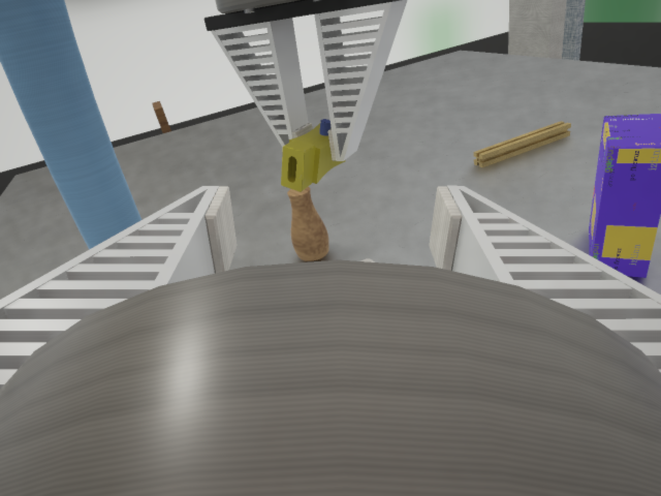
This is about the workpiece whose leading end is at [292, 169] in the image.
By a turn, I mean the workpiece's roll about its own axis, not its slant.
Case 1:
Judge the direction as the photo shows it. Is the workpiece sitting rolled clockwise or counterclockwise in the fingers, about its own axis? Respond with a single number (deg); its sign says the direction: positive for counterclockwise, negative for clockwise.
-16

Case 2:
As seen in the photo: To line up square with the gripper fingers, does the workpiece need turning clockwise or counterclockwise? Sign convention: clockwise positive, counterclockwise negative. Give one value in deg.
-16
